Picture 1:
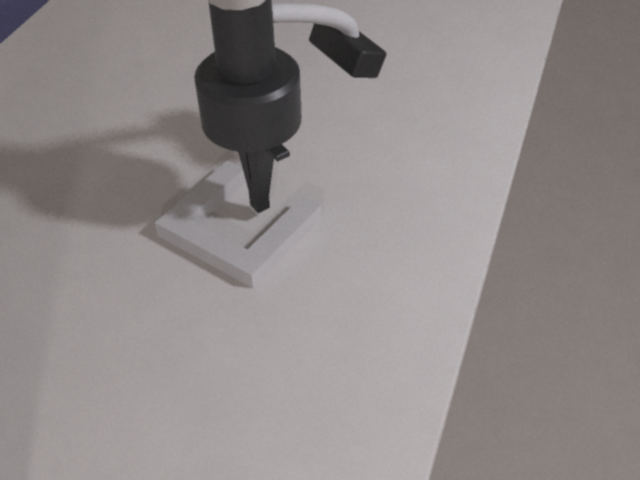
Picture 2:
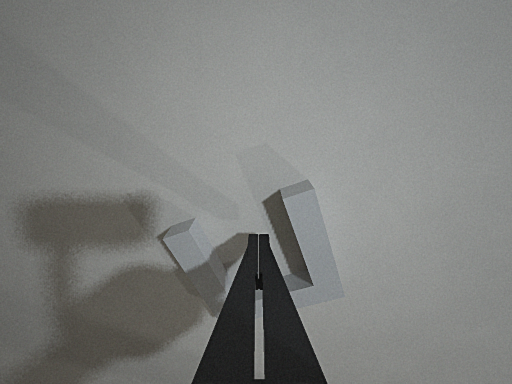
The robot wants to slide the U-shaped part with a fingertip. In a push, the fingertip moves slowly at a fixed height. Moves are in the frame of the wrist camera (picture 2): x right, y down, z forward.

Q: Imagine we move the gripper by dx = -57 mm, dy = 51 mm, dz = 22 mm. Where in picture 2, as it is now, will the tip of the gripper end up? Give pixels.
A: [190, 295]

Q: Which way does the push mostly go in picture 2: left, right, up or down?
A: left

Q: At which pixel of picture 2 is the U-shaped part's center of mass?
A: [264, 270]

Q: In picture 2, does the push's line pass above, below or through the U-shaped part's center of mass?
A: Above it

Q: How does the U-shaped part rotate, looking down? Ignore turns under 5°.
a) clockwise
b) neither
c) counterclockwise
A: c

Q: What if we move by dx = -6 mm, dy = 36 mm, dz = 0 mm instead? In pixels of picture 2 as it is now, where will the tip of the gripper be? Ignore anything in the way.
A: [250, 291]
